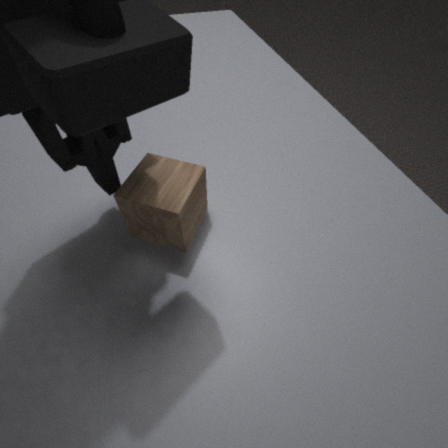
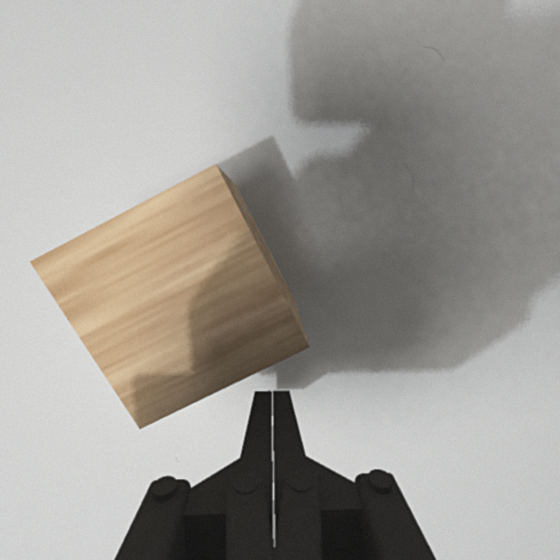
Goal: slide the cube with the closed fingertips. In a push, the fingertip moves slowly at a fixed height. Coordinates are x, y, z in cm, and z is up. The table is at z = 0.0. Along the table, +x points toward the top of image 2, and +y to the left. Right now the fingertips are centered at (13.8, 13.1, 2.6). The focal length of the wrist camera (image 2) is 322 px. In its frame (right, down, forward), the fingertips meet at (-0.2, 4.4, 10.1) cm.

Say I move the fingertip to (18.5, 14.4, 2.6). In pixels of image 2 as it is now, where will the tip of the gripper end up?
(225, 274)

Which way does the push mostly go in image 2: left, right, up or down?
up

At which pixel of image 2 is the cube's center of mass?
(197, 286)

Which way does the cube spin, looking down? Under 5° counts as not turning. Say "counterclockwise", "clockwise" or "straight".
counterclockwise
